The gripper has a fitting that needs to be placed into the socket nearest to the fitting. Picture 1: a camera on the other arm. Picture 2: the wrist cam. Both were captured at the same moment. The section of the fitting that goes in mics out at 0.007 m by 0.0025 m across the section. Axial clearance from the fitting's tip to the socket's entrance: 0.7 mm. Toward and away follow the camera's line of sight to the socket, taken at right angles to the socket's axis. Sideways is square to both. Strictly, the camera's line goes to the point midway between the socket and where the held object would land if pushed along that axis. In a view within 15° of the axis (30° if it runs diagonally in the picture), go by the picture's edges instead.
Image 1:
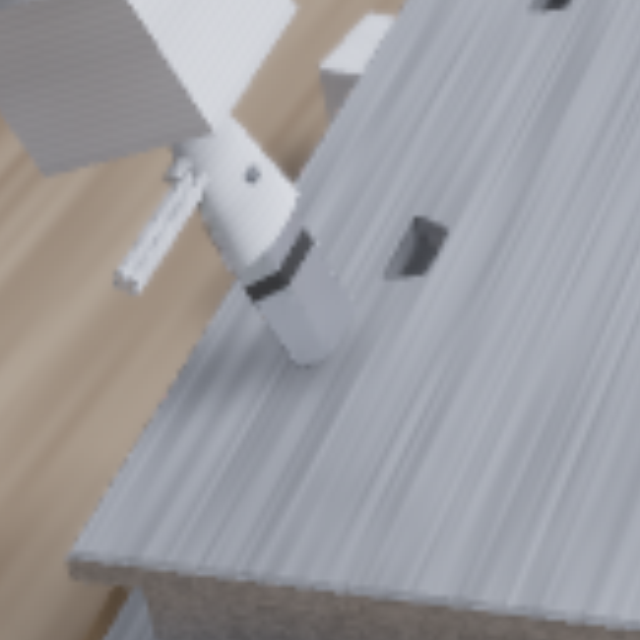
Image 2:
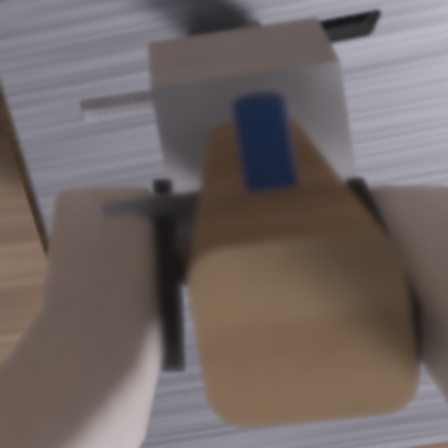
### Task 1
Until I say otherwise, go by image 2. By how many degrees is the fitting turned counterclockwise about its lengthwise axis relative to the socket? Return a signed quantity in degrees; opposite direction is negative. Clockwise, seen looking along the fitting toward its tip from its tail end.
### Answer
-2

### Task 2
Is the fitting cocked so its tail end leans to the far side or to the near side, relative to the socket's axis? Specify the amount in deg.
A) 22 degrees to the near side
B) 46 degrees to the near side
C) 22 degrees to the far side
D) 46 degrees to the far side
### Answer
A

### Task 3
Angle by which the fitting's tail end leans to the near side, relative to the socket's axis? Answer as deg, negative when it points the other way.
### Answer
+22

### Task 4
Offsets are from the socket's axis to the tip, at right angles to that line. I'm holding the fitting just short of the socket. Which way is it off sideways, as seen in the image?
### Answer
Left.

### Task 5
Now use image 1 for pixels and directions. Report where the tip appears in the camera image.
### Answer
[330, 334]

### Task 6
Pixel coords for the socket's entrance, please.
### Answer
[417, 249]

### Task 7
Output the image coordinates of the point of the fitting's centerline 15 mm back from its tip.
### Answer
[214, 156]

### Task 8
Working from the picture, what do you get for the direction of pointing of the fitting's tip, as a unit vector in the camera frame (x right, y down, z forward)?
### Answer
[0.41, 0.73, 0.56]

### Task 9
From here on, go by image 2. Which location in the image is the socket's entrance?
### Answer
[342, 28]

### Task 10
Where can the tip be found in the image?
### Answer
[225, 37]

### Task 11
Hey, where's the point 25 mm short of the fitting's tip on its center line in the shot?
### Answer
[249, 129]

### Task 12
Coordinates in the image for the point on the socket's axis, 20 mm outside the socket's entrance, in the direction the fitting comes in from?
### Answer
[400, 172]

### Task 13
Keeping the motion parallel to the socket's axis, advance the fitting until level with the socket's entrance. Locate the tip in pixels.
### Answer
[224, 32]

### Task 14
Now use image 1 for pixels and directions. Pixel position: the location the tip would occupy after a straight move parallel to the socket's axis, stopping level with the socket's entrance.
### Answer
[332, 342]
